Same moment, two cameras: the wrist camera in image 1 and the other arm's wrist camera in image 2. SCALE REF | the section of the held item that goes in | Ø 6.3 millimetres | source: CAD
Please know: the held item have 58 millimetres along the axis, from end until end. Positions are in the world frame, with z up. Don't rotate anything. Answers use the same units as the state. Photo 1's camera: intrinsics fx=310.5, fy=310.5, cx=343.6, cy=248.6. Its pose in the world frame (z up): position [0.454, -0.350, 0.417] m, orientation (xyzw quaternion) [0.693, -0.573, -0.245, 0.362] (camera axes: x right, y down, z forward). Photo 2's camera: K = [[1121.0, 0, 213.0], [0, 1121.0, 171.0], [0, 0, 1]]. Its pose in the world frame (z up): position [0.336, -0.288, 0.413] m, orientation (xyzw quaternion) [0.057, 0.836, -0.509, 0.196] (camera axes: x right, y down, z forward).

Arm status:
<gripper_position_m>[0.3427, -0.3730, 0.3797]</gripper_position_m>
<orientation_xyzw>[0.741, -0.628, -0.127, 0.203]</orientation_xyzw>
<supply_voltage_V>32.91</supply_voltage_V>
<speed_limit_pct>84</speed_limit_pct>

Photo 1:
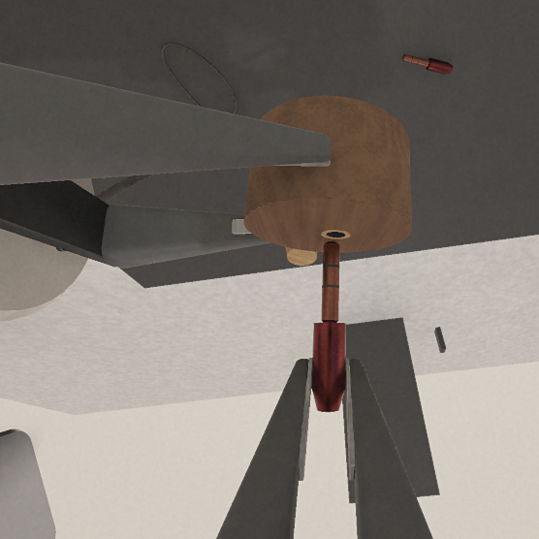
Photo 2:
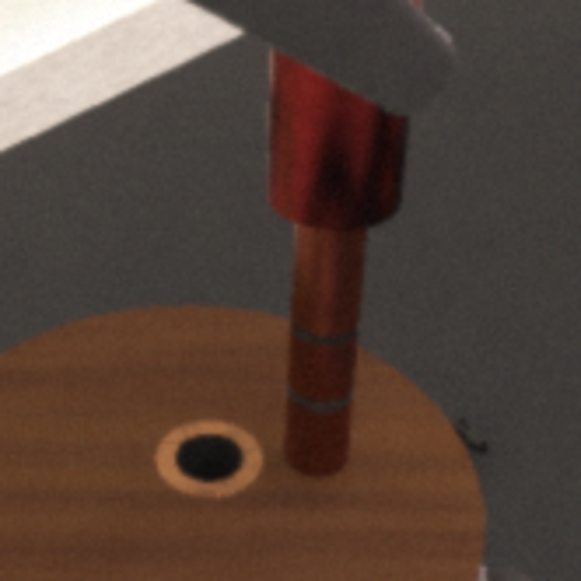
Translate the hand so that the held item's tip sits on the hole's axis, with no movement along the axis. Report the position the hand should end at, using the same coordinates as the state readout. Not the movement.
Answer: [0.3522, -0.3724, 0.3839]
